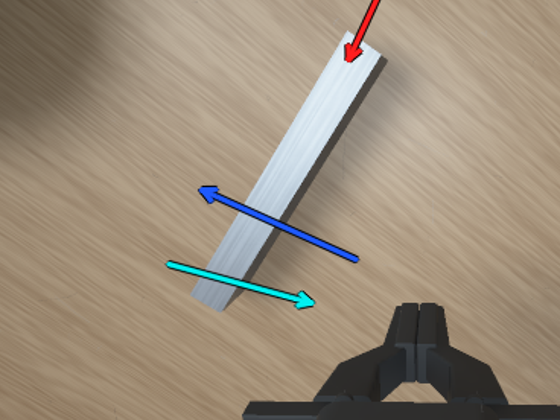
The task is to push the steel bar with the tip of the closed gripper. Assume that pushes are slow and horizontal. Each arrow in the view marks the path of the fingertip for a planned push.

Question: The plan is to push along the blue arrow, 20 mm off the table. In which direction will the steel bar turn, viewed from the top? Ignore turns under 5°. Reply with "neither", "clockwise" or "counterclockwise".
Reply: clockwise
